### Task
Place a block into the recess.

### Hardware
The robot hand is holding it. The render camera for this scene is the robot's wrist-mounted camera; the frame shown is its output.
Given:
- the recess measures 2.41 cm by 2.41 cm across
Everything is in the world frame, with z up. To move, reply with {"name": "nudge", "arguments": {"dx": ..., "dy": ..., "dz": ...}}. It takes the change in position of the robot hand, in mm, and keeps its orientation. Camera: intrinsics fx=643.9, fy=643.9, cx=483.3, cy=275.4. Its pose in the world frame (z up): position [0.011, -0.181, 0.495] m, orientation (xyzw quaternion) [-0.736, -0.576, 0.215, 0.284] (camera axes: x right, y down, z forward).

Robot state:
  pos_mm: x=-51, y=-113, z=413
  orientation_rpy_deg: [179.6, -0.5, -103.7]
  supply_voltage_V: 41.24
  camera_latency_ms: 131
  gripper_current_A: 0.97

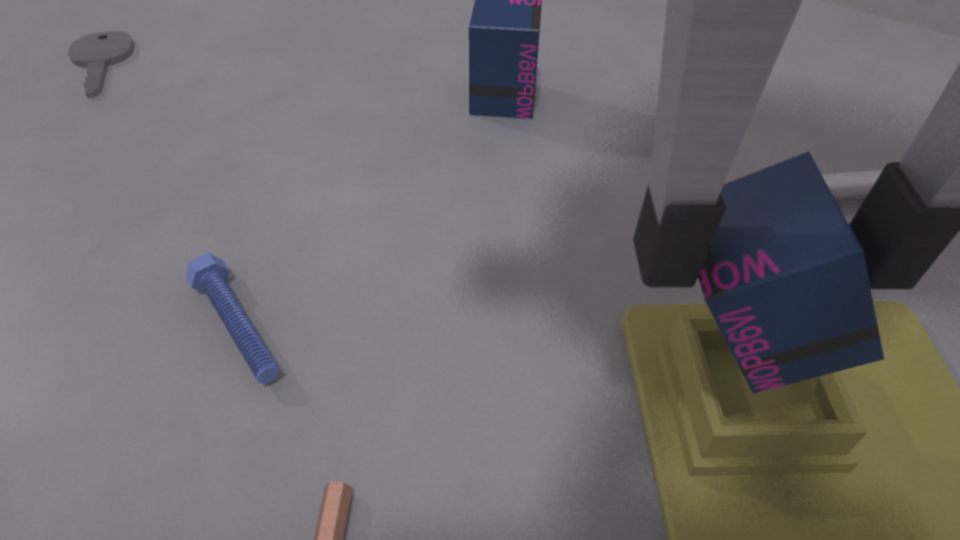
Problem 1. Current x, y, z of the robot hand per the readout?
x=-51, y=-113, z=413
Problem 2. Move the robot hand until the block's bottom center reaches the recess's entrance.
{"name": "nudge", "arguments": {"dx": -1, "dy": 0, "dz": -16}}
